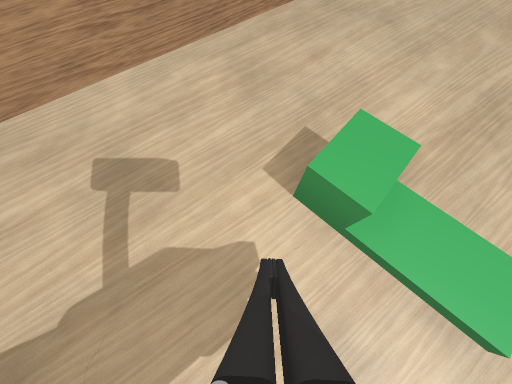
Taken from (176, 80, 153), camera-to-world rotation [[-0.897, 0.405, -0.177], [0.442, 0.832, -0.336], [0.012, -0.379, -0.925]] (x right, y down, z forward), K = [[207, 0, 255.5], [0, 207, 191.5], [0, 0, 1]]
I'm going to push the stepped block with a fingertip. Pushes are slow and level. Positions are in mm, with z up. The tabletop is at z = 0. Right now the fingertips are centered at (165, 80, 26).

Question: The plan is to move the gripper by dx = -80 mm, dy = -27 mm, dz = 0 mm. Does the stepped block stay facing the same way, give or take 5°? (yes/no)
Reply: no

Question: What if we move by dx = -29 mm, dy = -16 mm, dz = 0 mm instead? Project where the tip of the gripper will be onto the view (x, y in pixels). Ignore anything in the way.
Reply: (300, 221)

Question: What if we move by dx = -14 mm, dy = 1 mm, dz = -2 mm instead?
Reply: (292, 258)
